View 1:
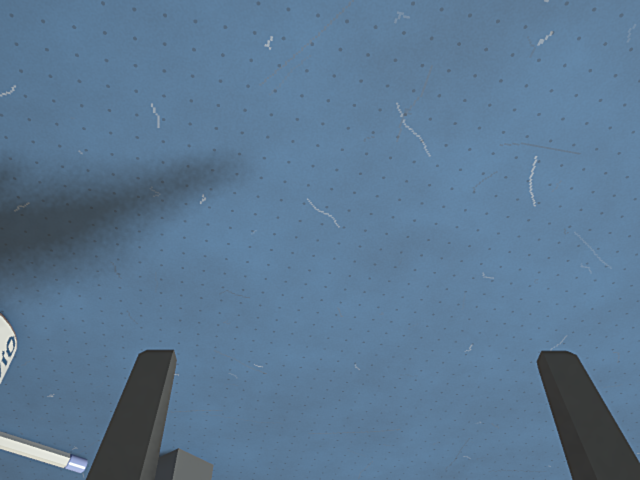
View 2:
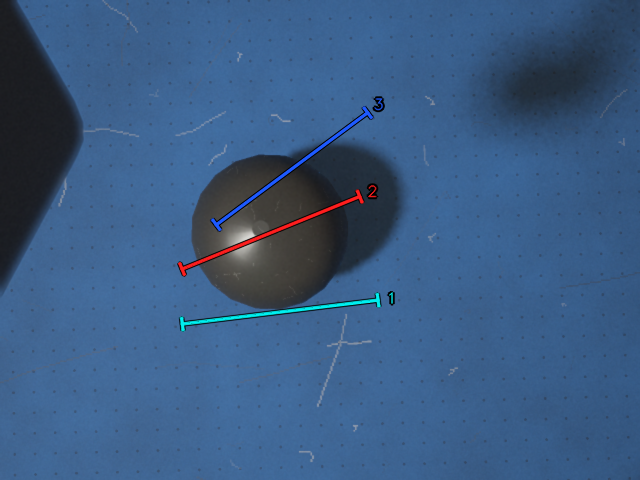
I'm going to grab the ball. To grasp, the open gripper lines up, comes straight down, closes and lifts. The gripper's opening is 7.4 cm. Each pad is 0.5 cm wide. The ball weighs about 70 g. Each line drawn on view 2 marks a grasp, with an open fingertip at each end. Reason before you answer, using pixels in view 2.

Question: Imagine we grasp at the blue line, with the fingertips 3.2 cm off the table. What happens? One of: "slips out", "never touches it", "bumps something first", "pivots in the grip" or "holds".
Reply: Open fingertips: (216, 224) and (367, 112)
Way in: a finger hits the ball at (205, 226).
Answer: bumps something first
